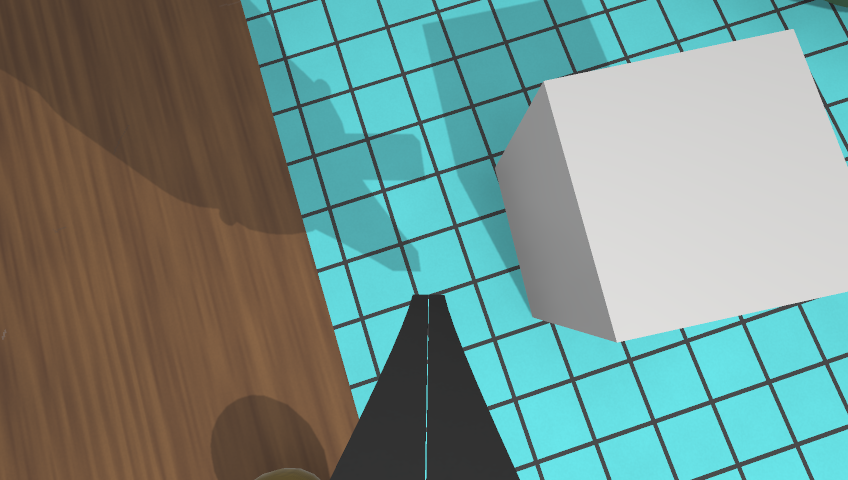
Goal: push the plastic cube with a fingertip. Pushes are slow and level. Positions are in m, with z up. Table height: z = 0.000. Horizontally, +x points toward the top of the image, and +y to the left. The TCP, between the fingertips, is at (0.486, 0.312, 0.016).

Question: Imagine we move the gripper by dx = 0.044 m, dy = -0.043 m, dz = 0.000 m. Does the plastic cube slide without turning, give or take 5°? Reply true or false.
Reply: false
